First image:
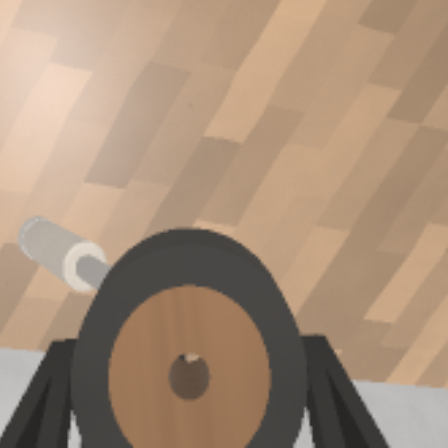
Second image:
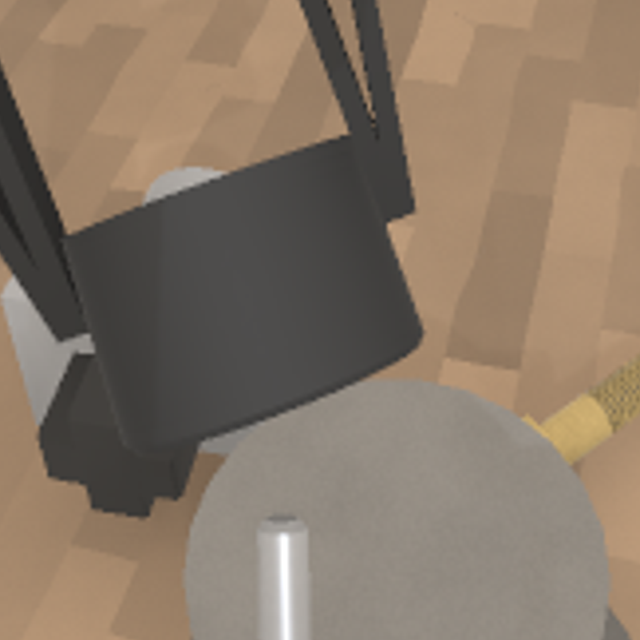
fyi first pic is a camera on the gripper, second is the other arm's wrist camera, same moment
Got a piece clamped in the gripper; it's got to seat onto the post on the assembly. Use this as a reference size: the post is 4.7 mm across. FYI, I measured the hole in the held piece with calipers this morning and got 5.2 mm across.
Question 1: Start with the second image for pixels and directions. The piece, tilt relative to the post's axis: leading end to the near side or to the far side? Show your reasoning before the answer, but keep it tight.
If it were straight, the piece would be seen about 82° from end-on
It's seen about 84° from end-on
Its tail end leans 84 - 82 = 2° to the far side, so its leading end points to the near side
So: Near side
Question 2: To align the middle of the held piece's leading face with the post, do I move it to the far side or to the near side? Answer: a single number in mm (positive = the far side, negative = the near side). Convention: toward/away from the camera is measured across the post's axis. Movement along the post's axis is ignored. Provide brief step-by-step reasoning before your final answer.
The second image: leading end at (278, 395), post at (282, 518)
The first image: leading end at (188, 340), post at (166, 315)
Let g be the gap along the axis, d the offset away from the second image's camera, and s the offset to the right in the second image
s ≈ -0.1 mm
In the second image it looks 10.4 mm out along the axis: 0.98 g + 0.21 d = 10.4
In the first image it looks 1.2 mm across the axis (down is positive): -0.8 d - 0.6 s = 1.2
Solving: g = 10.9 mm, d = -1.4 mm
So: +1.4
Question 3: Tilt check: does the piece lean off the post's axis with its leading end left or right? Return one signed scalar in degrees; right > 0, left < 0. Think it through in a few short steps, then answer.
Leading end at (278, 395)
20 mm back along its center line: (210, 188)
If it were straight, that would be at (273, 176)
The difference has a component of 63.4 px left
At about 10.22 px/mm, that's 63.4 / 10.22 = 6.2 mm
Its tail end leans asin(6.2 / 20) = 18° that way, so its leading end points right
So: +18
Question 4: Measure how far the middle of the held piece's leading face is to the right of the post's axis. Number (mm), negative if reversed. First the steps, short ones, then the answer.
Leading end at (278, 395), post at (282, 518)
Gap along the axis ≈ 11.0 mm
Pushed straight on, it lands at (281, 522)
Its miss has a component of 1.0 px left
Scale that way ≈ 10.72 px/mm
Offset = 1.0 / 10.72 = 0.1 mm
So: -0.1
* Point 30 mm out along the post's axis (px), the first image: (234, 357)
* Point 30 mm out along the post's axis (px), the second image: (274, 187)
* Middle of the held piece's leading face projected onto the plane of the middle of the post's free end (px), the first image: (166, 326)
